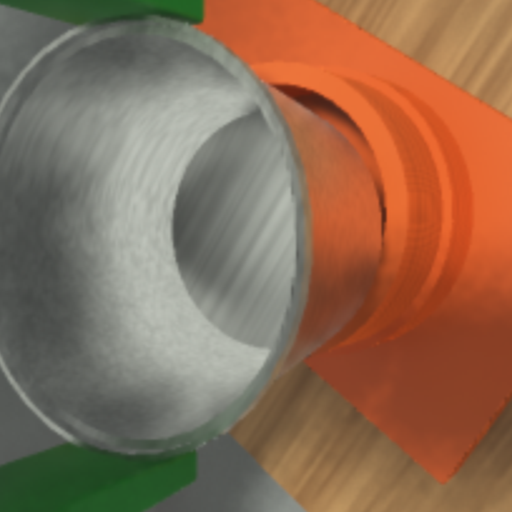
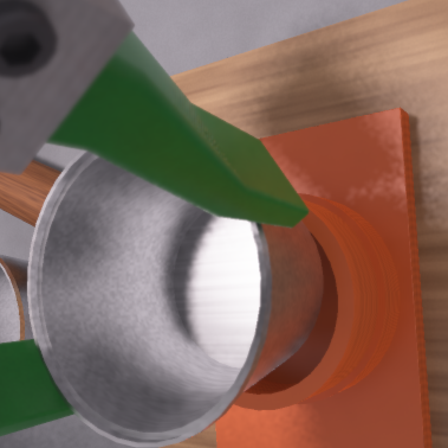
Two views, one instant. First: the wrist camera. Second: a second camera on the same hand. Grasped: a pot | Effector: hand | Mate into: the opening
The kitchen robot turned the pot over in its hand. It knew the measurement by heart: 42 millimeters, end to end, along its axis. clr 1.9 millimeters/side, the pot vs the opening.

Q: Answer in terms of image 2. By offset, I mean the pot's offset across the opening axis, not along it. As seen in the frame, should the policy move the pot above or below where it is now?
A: Below

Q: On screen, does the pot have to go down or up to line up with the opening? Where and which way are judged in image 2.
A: Down

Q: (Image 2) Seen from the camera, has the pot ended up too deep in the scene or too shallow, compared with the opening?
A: Too shallow

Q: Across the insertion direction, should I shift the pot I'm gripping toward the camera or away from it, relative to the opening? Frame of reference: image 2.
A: I should shift it away from the camera.

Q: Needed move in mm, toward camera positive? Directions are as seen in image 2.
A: -0.9 mm
